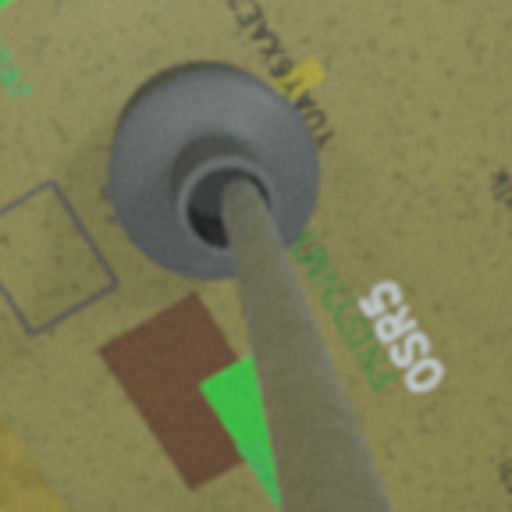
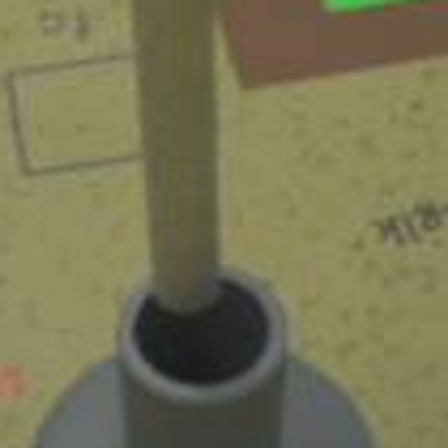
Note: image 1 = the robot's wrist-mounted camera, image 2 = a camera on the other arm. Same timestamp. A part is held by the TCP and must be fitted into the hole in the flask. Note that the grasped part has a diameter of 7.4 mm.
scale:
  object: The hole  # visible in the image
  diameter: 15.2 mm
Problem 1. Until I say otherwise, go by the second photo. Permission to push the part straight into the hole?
Yes. It's lined up and straight, so push it straight in.

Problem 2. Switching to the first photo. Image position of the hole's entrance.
[228, 208]

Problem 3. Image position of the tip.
[240, 200]

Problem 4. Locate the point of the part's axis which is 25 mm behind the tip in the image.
[250, 230]

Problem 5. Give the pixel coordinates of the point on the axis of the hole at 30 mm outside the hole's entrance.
[244, 245]

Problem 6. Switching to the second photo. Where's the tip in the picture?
[186, 285]

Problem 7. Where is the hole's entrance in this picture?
[201, 329]

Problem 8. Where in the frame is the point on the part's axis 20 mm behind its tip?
[180, 174]

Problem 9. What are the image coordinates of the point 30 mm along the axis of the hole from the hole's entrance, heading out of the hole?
[200, 155]

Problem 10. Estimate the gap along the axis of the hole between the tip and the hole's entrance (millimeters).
5.1

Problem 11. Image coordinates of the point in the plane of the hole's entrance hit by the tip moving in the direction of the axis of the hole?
[187, 311]

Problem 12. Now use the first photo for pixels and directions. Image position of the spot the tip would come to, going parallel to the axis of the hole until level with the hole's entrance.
[238, 195]
